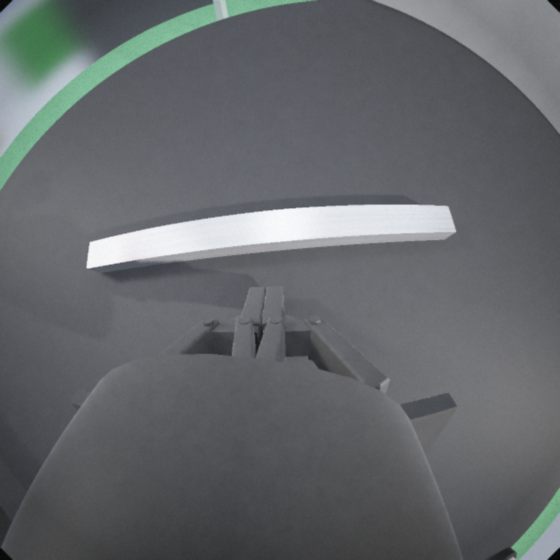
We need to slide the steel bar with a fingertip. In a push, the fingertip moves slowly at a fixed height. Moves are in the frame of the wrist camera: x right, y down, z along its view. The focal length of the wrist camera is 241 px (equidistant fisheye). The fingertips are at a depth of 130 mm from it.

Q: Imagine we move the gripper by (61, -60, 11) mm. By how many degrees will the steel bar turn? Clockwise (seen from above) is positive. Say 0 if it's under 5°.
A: -13

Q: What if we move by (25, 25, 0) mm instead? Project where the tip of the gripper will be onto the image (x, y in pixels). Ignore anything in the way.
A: (311, 343)

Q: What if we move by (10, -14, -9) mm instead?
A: (285, 273)
